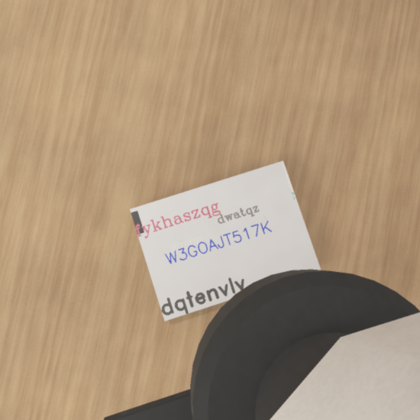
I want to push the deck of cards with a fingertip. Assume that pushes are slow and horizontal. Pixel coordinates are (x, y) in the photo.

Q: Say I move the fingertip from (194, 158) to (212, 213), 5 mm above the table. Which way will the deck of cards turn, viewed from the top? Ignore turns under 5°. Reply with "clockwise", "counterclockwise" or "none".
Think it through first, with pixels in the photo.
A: In the photo, it goes mostly down.
The center of mass is at (223, 240).
The push's line passes through the center of mass.
Pushing down, through the center of mass, slides it with almost no turn.
Answer: none
